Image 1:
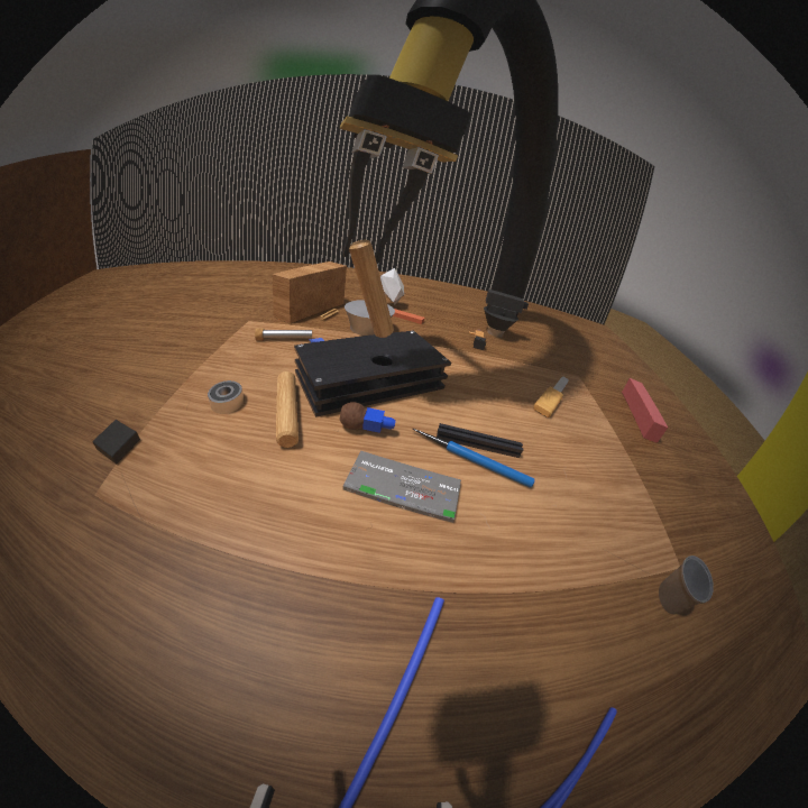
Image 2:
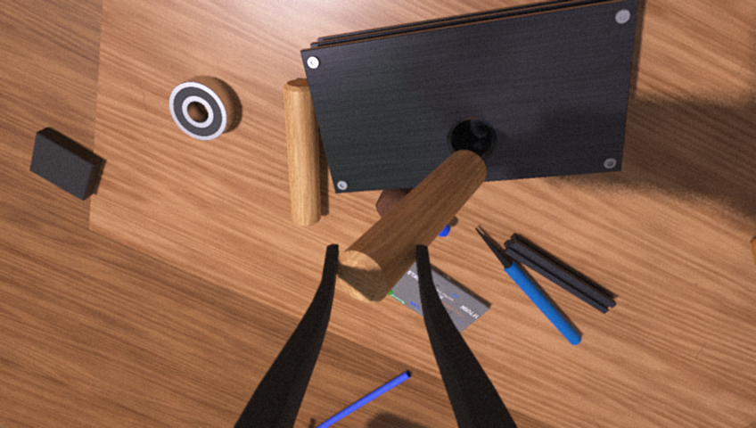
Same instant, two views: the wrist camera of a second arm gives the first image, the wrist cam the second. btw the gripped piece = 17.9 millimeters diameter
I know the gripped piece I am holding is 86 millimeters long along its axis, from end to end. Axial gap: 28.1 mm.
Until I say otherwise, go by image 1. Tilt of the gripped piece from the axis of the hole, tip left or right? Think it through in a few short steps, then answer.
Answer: Tip at (384, 333)
50 mm back along its center line: (370, 283)
If it were straight, that would be at (392, 280)
The difference has a component of 20.8 px left
At about 1.21 px/mm, that's 20.8 / 1.21 = 17.2 mm
Its back end leans asin(17.2 / 50) = 20° that way, so its tip points right
Answer: Right

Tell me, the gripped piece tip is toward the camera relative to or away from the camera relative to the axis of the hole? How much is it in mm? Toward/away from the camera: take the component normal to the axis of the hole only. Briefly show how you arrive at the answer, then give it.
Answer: Image 1: tip at (384, 333), hole at (382, 359)
Image 2: tip at (467, 168), hole at (471, 140)
Let g be the gap along the axis, d the offset away from image 1's camera, and s the offset to the right in image 1
s ≈ -1.2 mm
In image 1 it looks 23.5 mm out along the axis: 0.87 g + 0.5 d = 23.5
In image 2 it looks 11.5 mm out along the axis: 0.38 g - 0.82 d + 0.43 s = 11.5
Solving: g = 28.0 mm, d = -1.7 mm
Answer: Toward, 1.7 mm

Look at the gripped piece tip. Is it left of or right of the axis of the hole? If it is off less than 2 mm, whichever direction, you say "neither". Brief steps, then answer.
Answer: Tip at (384, 333), hole at (382, 359)
Gap along the axis ≈ 28.1 mm
Pushed straight in, it lands at (381, 360)
Its miss has a component of 1.2 px left
Scale that way ≈ 1.05 px/mm
Offset = 1.2 / 1.05 = 1.1 mm
Answer: neither

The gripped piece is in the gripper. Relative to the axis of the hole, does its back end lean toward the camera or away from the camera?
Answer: Toward
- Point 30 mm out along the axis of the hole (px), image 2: (472, 167)
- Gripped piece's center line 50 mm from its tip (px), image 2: (414, 222)
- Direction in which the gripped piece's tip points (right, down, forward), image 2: [0.51, -0.45, 0.73]
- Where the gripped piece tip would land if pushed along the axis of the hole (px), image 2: (467, 142)

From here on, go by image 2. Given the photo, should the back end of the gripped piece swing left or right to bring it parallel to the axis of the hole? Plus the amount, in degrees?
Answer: Right, 21 degrees

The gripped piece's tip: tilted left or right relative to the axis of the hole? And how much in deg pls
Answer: Right, 21 degrees

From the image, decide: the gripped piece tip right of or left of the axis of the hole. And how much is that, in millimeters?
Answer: Left, 1.8 mm

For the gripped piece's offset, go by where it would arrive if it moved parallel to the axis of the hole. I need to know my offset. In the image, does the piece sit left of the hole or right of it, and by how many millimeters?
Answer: Left of it, 1.8 mm
